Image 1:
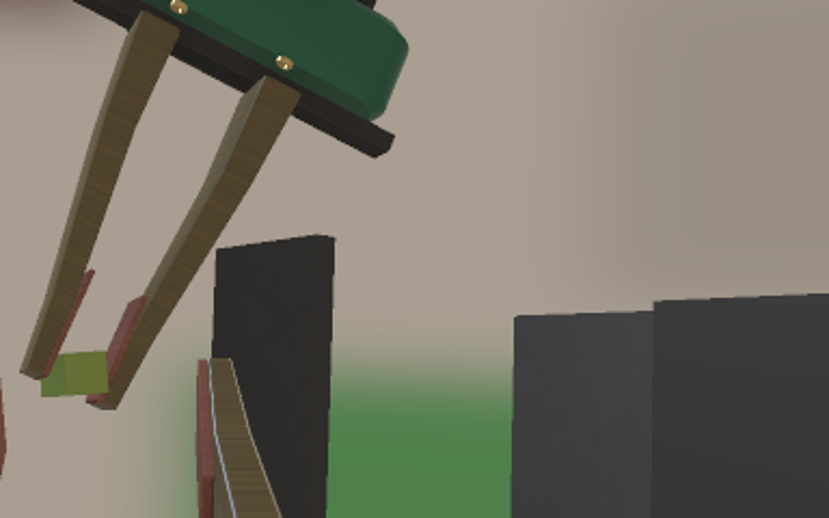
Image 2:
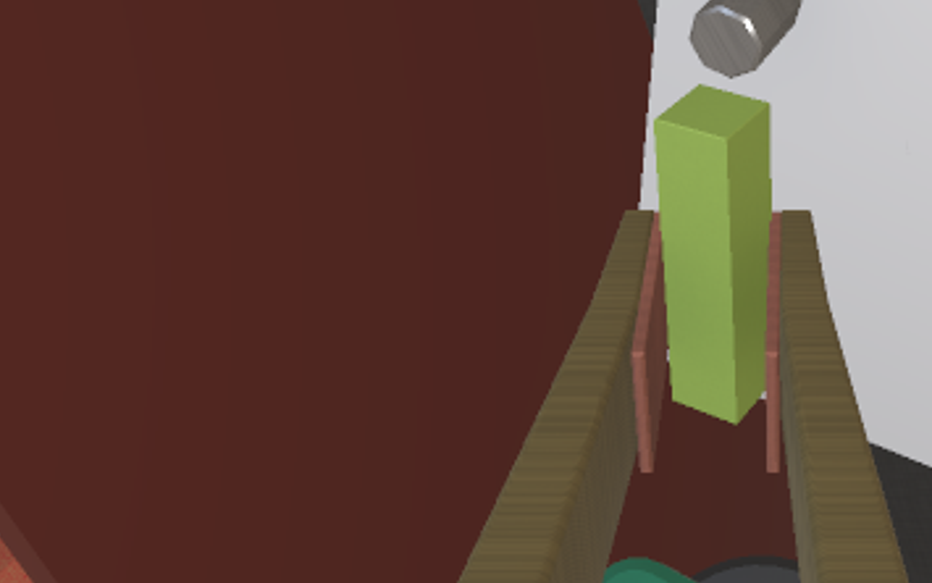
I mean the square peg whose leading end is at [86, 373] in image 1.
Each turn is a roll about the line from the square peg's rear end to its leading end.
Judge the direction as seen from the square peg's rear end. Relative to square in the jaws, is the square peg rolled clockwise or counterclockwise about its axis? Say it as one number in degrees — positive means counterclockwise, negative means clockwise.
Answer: -29
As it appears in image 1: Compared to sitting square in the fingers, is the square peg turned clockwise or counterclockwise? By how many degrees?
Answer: counterclockwise, 29°
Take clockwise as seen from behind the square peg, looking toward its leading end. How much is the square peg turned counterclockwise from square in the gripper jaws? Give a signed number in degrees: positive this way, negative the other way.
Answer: -29
